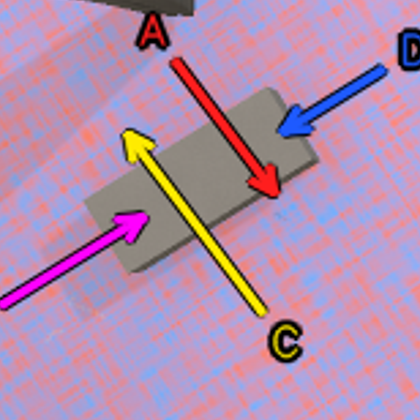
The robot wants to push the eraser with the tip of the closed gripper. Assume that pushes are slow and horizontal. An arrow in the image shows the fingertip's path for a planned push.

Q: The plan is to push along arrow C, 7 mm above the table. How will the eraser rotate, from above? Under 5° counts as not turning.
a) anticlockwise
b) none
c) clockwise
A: c

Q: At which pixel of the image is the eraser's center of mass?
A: (203, 180)

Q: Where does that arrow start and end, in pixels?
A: From (261, 311) to (128, 134)
